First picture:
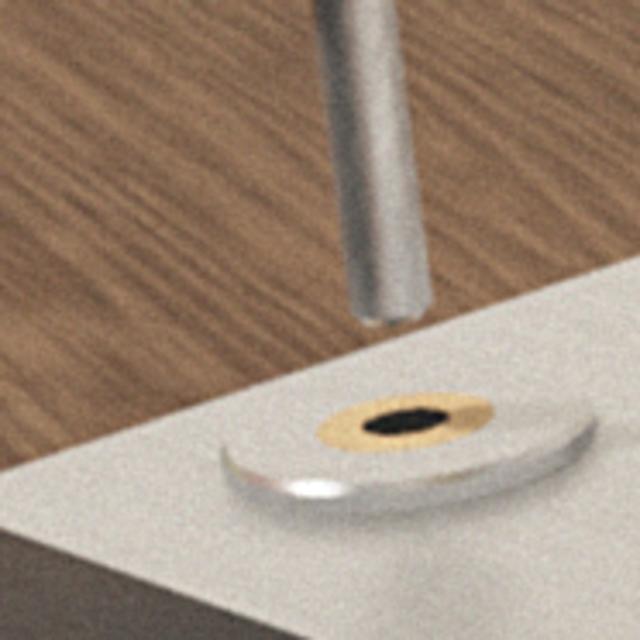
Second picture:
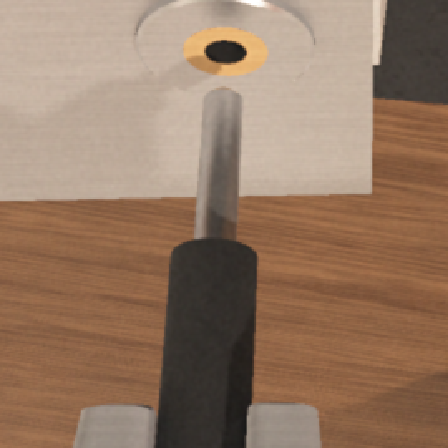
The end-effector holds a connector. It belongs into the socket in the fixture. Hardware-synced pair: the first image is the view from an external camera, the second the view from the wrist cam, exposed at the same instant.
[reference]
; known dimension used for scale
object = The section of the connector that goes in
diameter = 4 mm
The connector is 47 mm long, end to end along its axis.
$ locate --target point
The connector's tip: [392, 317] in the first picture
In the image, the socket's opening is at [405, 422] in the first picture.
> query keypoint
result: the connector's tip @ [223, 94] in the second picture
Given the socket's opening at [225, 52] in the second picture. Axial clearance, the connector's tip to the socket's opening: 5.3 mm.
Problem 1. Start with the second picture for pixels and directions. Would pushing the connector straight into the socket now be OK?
Yes. It's lined up and straight, so slide it straight in.
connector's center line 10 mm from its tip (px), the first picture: [366, 115]
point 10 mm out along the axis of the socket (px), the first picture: [379, 222]
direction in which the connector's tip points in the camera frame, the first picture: [0.14, 0.89, 0.44]
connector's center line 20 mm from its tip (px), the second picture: [213, 277]
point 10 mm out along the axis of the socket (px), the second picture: [221, 135]
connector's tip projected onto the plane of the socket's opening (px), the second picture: [226, 52]
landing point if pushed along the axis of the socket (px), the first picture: [405, 422]
